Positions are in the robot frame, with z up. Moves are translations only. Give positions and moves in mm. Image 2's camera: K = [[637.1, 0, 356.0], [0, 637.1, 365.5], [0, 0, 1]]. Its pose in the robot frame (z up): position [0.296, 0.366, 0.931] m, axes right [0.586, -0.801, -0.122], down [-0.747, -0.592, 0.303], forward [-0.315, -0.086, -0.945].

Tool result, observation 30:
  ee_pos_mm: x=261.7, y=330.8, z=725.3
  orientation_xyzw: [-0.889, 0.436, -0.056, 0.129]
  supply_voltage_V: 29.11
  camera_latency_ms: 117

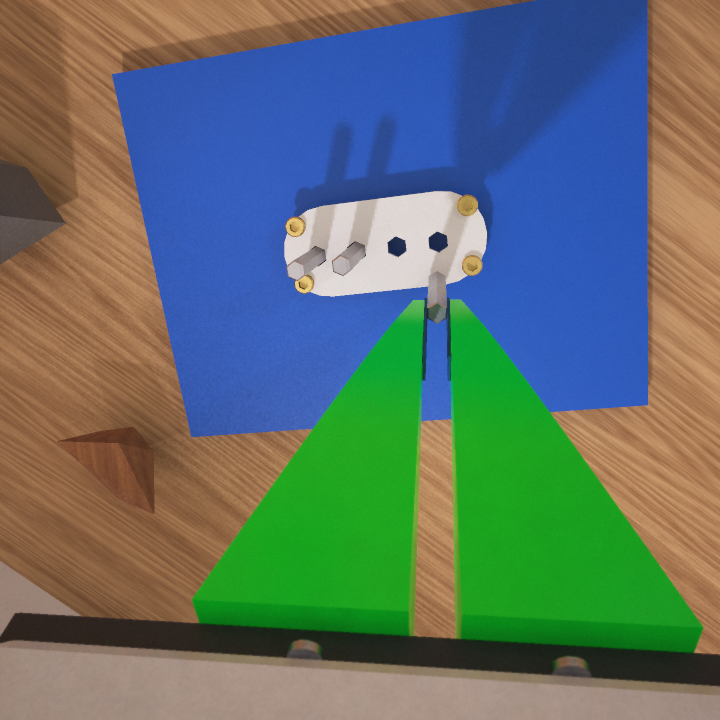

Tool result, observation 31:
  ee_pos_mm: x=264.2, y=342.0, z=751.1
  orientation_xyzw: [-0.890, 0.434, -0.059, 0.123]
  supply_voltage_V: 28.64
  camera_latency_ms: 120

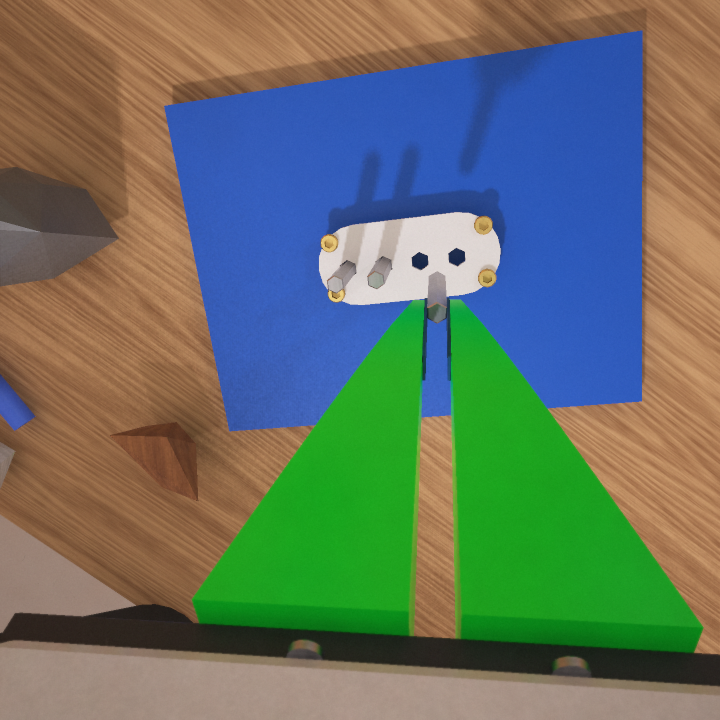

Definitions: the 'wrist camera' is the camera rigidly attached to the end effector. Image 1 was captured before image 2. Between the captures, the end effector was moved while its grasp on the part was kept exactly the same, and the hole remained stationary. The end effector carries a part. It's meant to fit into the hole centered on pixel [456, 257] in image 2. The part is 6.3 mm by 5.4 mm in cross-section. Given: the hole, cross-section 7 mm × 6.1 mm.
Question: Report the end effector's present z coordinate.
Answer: 751.1
